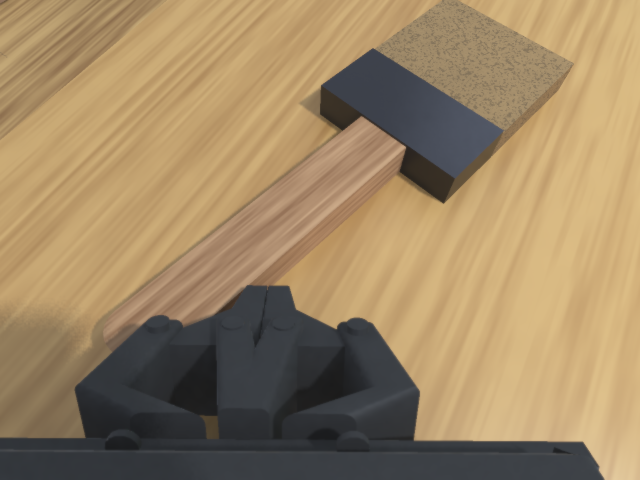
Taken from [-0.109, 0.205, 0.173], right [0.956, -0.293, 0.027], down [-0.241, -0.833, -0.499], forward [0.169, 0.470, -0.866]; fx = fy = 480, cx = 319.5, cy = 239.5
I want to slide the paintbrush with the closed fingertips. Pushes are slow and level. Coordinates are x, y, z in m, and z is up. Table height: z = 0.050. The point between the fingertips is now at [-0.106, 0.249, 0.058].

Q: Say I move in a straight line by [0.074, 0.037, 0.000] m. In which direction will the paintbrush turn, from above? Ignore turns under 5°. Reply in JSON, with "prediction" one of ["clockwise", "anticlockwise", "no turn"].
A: {"prediction": "anticlockwise"}

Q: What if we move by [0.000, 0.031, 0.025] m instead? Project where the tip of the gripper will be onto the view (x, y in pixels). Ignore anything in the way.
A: [230, 162]

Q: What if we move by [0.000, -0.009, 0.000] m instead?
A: [277, 351]

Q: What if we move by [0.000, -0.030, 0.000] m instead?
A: [300, 438]
